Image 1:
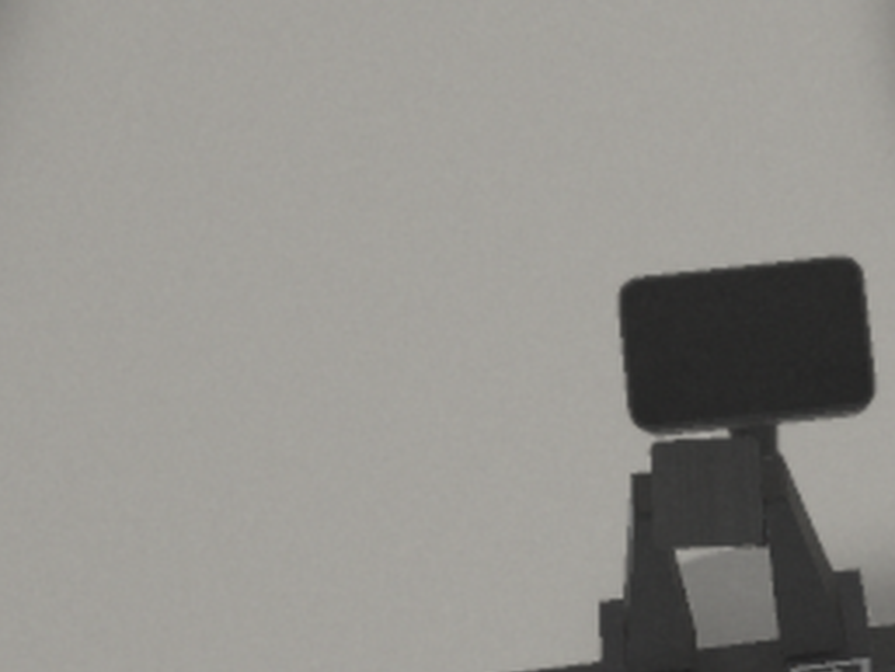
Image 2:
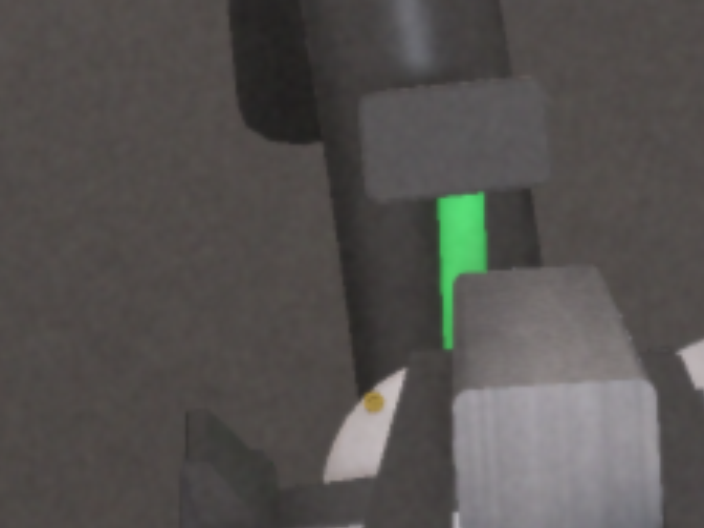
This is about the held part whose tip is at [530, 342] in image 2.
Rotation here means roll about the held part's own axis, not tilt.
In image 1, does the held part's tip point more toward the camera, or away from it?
Toward

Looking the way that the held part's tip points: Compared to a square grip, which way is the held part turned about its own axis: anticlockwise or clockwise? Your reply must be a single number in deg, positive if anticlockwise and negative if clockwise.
4.3
